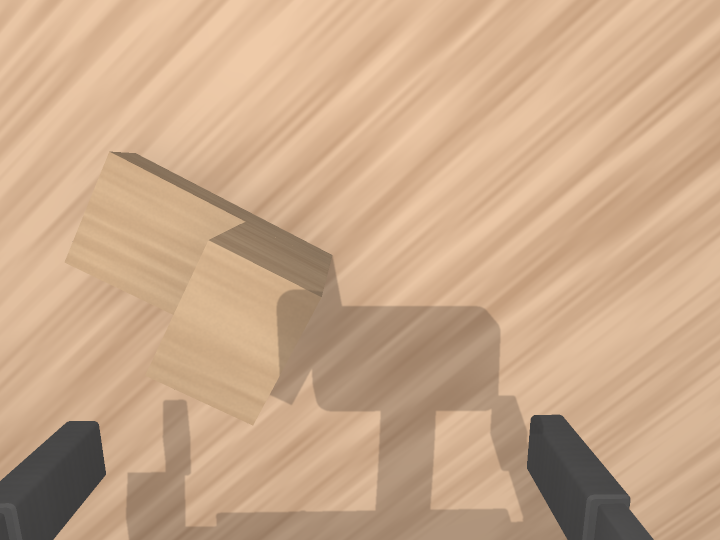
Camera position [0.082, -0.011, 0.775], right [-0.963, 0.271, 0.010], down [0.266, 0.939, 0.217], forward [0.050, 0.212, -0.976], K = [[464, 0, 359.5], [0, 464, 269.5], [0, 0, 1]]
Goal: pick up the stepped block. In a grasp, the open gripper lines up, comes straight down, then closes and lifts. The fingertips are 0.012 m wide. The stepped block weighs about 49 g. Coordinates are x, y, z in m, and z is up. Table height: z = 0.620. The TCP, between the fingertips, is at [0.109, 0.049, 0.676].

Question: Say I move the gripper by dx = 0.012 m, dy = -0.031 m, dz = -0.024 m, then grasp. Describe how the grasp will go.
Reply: It's held firmly, and lifts cleanly.
